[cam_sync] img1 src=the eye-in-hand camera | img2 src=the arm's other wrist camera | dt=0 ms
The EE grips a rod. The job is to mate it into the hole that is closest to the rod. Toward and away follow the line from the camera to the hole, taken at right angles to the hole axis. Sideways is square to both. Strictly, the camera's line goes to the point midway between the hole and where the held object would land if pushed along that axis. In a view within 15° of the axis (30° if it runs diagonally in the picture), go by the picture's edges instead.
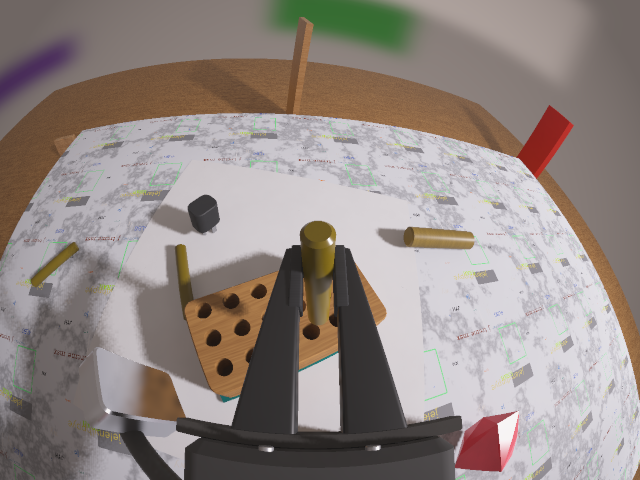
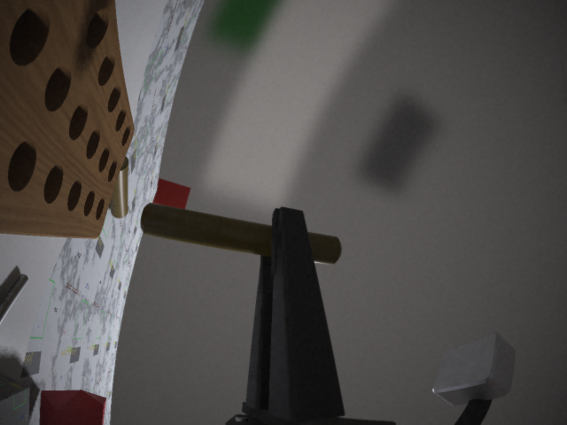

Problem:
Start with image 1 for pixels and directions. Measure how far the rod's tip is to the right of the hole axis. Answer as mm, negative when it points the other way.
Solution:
0.0
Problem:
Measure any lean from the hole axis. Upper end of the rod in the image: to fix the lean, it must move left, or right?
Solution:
right
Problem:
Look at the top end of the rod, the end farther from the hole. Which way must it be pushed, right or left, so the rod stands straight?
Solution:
Right
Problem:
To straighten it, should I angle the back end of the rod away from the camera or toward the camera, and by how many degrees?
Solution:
Away from the camera, 4 degrees
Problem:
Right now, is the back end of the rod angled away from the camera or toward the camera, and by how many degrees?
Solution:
Toward the camera, 4 degrees
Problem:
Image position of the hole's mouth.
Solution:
x=311, y=331
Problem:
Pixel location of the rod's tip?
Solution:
x=318, y=316
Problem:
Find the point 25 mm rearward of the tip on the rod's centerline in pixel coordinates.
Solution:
x=318, y=301
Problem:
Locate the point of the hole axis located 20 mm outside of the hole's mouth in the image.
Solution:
x=315, y=323
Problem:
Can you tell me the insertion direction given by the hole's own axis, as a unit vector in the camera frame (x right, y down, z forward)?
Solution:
[-0.17, 0.60, 0.78]
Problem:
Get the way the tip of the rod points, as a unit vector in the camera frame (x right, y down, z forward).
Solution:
[0.00, 0.61, 0.79]
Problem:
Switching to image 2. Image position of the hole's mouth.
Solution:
x=74, y=195
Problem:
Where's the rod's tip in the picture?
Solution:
x=143, y=217
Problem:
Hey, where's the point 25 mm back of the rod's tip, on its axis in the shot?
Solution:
x=199, y=228
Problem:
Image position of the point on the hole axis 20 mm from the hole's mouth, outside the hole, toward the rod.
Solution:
x=114, y=208
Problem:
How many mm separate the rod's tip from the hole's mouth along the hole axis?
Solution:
34.1 mm
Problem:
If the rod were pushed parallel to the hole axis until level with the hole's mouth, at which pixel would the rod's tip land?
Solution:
x=74, y=195
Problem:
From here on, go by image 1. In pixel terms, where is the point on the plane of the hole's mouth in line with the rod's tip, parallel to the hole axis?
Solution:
x=311, y=331
